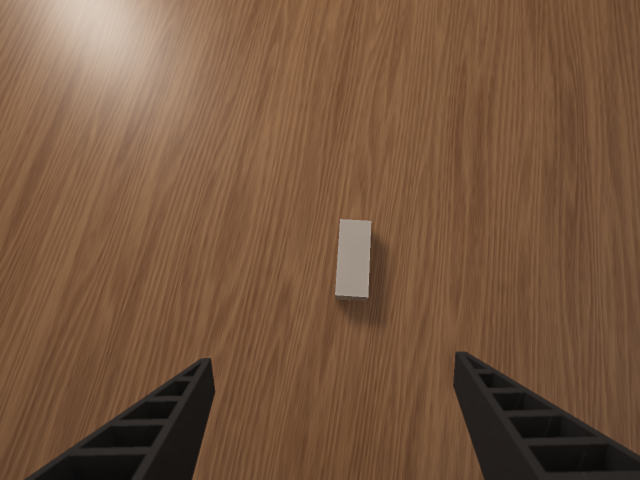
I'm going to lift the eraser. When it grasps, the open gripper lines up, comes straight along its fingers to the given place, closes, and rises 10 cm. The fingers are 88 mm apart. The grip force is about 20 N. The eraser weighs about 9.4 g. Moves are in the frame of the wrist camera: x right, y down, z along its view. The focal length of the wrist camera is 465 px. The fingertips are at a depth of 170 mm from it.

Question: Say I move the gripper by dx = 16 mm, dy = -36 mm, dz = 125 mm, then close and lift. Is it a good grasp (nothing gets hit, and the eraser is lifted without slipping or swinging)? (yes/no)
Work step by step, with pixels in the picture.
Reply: Open fingertips: (282, 261) and (421, 257)
Their height above the table: 11 mm
Way in: clear.
The fingers overlap it by 6 mm from their tips.
Width at the pads: 20 mm
Once gripped, the pads press on it about 5° from head-on.
Weight: about 9.4 g
Center of mass: (353, 259)
The pads can hold that.
Answer: yes

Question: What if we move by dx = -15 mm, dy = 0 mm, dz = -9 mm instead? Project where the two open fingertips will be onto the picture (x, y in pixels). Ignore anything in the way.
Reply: (164, 382) and (418, 375)

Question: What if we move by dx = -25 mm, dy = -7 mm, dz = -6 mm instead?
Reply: (138, 360) and (387, 354)

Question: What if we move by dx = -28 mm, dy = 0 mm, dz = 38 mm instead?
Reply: (169, 350) and (365, 345)

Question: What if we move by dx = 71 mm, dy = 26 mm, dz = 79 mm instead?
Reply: (379, 381) and (544, 376)

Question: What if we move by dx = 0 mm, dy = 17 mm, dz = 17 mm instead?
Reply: (222, 404) and (441, 398)

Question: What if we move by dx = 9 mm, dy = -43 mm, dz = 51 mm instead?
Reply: (256, 254) and (441, 248)

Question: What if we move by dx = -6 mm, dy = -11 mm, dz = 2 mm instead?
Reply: (199, 343) and (436, 337)

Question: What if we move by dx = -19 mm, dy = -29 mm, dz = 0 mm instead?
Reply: (162, 294) and (402, 287)
